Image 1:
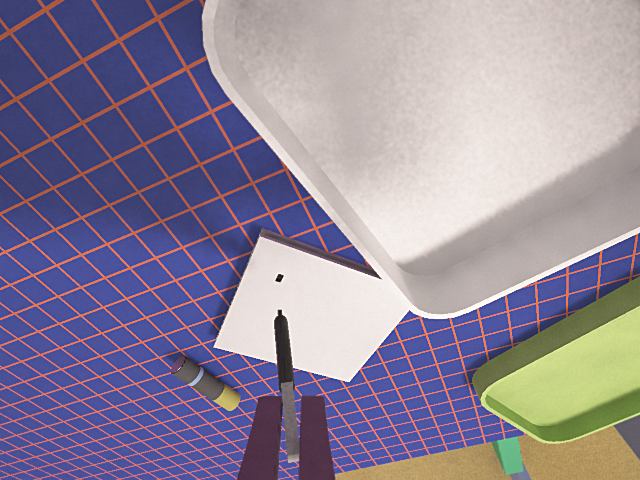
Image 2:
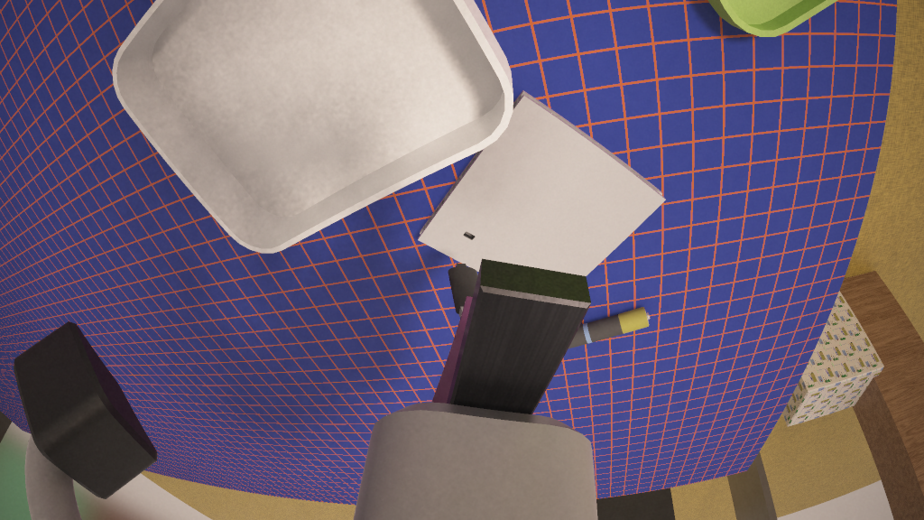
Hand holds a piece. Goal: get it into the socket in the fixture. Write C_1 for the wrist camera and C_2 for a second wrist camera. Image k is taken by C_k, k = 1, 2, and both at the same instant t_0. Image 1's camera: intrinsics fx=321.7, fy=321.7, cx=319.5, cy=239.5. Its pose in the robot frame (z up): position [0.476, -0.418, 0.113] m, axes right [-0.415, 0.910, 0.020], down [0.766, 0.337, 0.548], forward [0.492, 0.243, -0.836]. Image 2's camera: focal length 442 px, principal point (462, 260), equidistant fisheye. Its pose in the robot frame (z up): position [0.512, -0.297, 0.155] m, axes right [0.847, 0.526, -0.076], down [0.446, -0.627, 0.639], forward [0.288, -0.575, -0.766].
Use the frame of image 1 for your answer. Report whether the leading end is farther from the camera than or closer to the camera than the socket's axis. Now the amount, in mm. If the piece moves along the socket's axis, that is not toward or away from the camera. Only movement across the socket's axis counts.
closer, 2 mm
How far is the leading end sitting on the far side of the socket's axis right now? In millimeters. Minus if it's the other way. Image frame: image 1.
-2
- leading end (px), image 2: (460, 265)
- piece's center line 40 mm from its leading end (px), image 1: (291, 433)
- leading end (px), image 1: (279, 312)
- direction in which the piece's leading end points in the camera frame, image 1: [-0.17, -0.69, 0.70]
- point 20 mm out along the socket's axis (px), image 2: (465, 267)
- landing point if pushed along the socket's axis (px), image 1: (284, 274)
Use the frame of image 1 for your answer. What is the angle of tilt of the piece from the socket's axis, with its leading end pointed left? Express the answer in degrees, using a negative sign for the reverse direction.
+10.3
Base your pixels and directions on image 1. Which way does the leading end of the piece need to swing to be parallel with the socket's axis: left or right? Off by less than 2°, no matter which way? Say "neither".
right
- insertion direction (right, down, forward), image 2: [0.08, -0.64, 0.77]
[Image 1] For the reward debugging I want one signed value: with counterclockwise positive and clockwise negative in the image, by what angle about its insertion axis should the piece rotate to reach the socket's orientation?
-23.0°
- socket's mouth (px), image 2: (469, 235)
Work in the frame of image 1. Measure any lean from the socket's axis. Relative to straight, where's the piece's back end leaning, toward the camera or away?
It's leaning away from the camera.
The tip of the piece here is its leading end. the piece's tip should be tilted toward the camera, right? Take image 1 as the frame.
no
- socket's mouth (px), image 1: (279, 278)
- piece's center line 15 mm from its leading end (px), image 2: (466, 288)
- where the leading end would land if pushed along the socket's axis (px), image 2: (464, 231)
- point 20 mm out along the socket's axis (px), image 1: (274, 312)
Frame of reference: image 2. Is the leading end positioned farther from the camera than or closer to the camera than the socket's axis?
closer
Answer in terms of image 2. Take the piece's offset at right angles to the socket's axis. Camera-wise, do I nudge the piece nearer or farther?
farther
